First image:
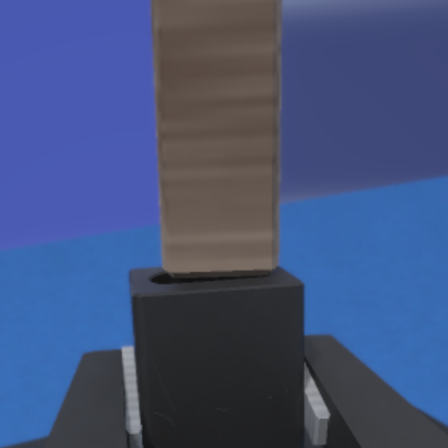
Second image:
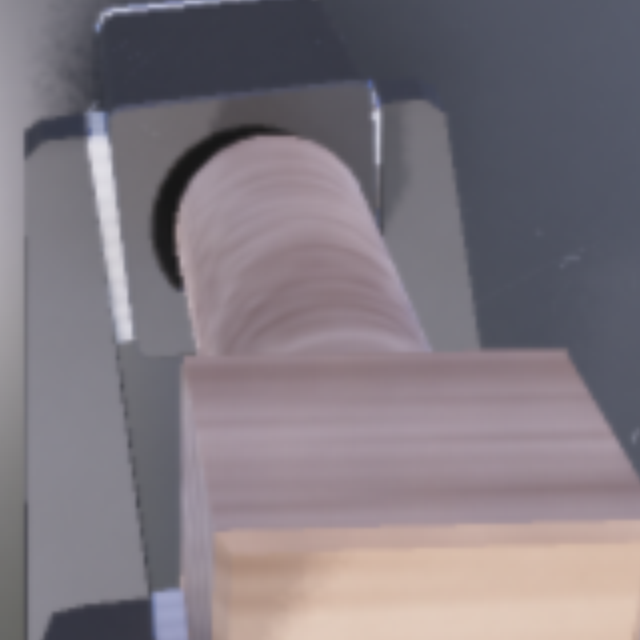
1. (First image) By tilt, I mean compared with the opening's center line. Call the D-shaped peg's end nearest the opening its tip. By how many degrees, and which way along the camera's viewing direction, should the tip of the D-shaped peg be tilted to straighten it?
2° toward the camera

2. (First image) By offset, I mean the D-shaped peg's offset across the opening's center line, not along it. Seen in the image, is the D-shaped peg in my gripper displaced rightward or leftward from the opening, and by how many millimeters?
Rightward, 2.0 mm
